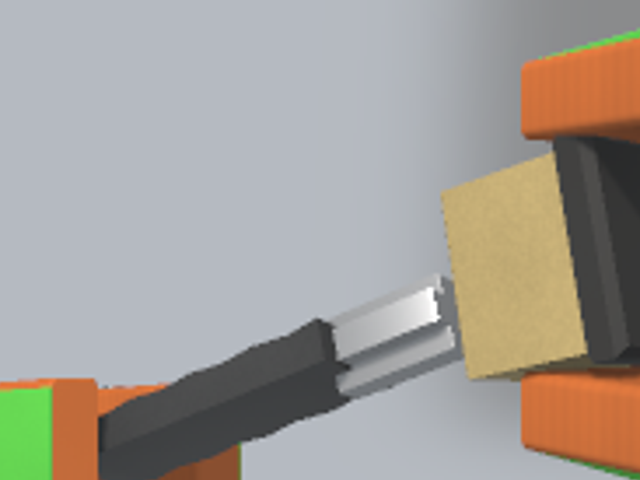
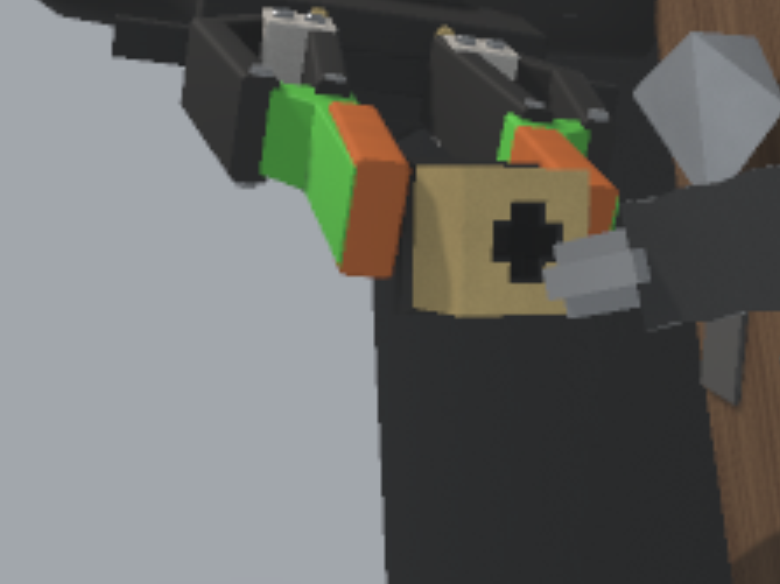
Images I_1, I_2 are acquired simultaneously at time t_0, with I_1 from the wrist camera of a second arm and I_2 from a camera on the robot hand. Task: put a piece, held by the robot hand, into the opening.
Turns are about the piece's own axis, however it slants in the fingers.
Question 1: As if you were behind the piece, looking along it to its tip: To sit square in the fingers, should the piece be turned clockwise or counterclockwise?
Clockwise
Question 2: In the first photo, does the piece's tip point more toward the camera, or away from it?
Toward
